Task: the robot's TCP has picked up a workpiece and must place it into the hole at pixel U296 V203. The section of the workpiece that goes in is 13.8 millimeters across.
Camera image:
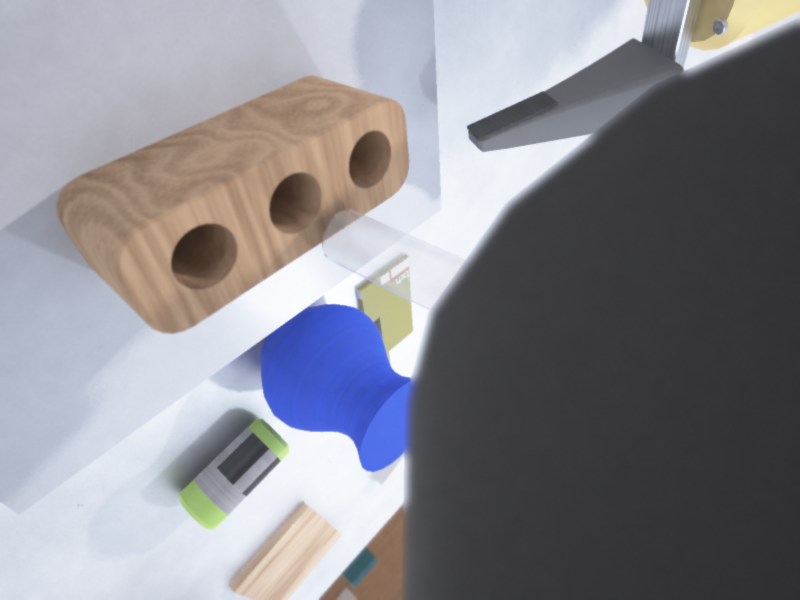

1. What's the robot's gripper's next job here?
Tilt the workpiece's tail end 3° toward the bottom of the picture and 7° to the near side, pivoting on its tip. Move the workpiece 2 mm toward the top of the picture and 15 mm to the near side. Then slide it straight in.
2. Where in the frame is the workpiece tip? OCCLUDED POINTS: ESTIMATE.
[338, 234]
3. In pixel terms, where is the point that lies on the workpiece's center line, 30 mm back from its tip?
[439, 281]
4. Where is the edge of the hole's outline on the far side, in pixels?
[316, 215]
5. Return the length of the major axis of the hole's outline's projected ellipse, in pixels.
64 px
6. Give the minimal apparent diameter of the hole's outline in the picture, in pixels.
49 px
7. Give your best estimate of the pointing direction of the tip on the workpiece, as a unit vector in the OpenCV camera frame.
[-0.81, -0.40, 0.44]
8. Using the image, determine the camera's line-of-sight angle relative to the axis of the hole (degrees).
43°
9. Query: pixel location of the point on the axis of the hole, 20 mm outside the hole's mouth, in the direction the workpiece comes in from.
[355, 235]
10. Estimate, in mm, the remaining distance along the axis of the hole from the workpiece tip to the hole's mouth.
3 mm
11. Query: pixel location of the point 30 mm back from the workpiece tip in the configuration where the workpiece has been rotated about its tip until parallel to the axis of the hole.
[429, 284]
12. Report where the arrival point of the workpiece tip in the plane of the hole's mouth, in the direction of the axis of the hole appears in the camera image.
[332, 230]
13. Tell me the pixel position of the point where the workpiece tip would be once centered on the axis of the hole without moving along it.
[303, 207]
